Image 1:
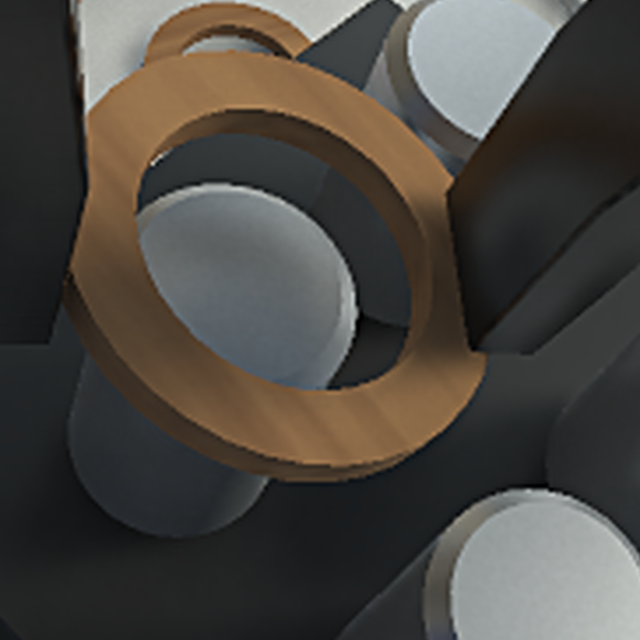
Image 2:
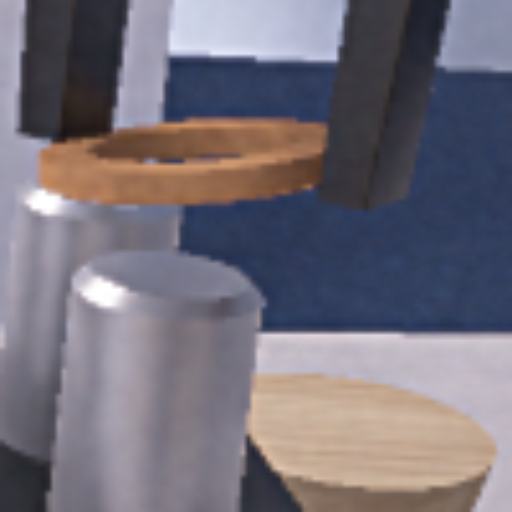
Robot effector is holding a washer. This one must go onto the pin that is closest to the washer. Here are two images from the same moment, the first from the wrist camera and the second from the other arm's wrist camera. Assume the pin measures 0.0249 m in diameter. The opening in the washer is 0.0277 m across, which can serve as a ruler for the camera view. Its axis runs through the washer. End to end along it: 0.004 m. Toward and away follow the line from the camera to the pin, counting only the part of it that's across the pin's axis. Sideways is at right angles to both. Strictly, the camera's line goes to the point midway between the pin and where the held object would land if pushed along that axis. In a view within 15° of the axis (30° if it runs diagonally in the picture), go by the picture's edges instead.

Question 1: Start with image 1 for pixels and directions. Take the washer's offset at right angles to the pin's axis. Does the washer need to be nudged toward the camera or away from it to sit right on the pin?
Away from it
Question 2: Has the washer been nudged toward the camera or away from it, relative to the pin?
Toward it
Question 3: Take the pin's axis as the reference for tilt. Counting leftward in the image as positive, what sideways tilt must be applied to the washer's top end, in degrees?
9°
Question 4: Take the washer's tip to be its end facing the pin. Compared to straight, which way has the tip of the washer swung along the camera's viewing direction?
Toward the camera
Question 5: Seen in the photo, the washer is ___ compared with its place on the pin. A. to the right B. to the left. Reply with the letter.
A
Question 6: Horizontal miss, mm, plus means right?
2 mm
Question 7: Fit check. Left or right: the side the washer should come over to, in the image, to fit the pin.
Left
